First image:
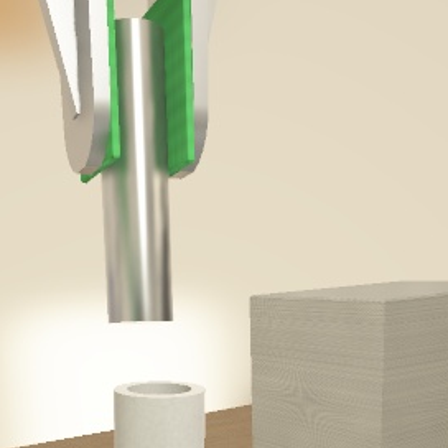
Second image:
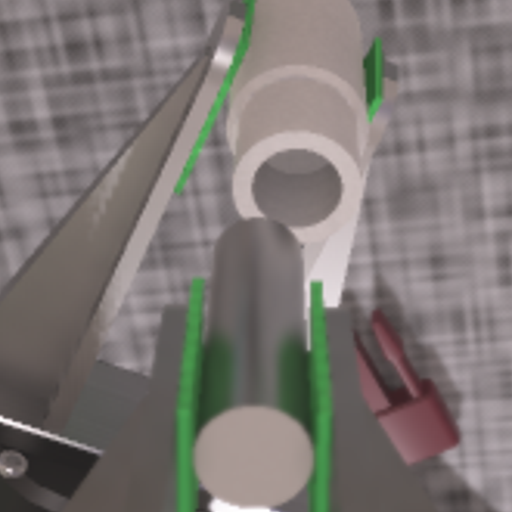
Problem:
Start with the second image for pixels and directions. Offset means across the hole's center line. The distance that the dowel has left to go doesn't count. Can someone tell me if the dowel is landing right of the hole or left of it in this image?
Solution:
It's landing left of it.
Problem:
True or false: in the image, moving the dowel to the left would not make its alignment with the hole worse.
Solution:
False
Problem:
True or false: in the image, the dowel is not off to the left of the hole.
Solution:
False
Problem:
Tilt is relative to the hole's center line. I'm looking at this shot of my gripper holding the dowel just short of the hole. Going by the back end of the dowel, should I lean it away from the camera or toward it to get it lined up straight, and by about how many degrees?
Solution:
Away from the camera, 8°
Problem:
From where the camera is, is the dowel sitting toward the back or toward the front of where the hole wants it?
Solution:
back
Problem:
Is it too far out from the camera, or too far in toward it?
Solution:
Too far out from the camera, 3.2 mm.
